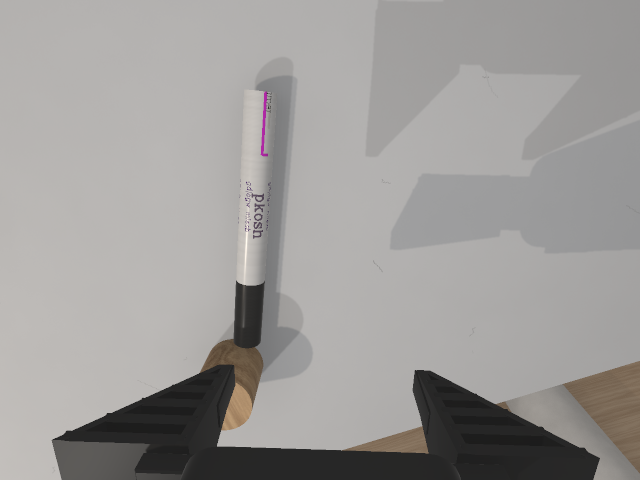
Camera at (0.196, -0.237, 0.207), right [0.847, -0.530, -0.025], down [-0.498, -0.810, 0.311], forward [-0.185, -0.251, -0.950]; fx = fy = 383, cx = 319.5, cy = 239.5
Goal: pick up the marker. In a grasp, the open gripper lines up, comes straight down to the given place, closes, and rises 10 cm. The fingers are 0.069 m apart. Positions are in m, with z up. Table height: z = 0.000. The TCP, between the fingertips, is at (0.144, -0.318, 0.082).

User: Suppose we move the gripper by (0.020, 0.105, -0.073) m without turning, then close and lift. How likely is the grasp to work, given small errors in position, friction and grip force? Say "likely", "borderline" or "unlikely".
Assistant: borderline

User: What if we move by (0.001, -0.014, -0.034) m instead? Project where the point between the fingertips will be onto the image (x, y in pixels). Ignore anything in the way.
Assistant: (342, 351)

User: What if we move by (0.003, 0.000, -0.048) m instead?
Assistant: (330, 312)

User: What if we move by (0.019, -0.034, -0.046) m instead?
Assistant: (391, 351)

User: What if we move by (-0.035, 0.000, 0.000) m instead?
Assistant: (250, 414)

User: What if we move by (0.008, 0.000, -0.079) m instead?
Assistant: (337, 283)

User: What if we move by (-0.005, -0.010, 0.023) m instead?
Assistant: (325, 448)

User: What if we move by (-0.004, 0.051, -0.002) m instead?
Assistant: (239, 278)

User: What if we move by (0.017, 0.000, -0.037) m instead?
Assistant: (356, 310)
